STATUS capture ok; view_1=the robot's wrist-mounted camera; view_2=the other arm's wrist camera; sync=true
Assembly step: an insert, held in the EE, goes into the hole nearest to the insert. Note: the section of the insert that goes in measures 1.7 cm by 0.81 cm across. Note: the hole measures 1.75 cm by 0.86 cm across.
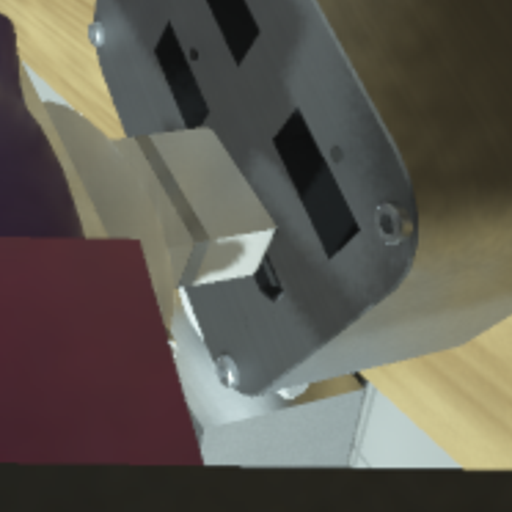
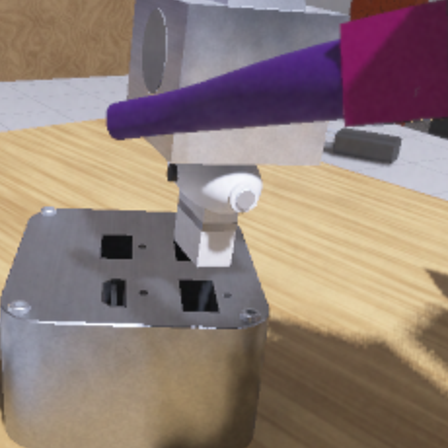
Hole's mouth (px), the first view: [313, 182]
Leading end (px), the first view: [233, 197]
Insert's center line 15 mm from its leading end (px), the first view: [123, 215]
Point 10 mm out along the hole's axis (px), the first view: [242, 195]
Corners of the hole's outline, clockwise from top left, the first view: [298, 105], [360, 230], [329, 260], [271, 139]
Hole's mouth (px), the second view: [198, 295]
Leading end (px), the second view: [200, 252]
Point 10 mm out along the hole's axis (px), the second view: [201, 257]
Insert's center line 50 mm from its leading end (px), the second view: [231, 30]
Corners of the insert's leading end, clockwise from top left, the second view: [174, 240], [204, 239], [228, 266], [196, 267]
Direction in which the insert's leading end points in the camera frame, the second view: [-0.09, 0.90, 0.43]
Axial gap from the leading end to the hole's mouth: 11 mm
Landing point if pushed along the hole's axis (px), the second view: [197, 295]
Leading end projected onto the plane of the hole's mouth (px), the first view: [312, 183]
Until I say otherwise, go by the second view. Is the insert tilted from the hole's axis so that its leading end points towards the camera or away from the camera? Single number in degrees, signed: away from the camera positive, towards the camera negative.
-1
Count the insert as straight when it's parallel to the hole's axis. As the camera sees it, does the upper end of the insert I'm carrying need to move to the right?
No
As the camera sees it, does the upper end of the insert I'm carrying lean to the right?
Yes
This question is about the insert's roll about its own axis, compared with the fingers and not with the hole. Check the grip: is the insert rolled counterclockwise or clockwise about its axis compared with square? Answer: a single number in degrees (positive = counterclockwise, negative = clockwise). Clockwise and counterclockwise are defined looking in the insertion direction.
-20
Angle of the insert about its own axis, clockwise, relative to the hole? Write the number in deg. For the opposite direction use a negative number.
-15
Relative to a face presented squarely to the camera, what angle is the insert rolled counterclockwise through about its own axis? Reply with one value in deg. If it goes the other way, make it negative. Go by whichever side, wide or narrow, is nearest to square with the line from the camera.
23
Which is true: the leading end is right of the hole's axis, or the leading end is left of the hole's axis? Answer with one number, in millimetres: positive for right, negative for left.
0
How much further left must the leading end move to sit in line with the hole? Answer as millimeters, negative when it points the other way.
0
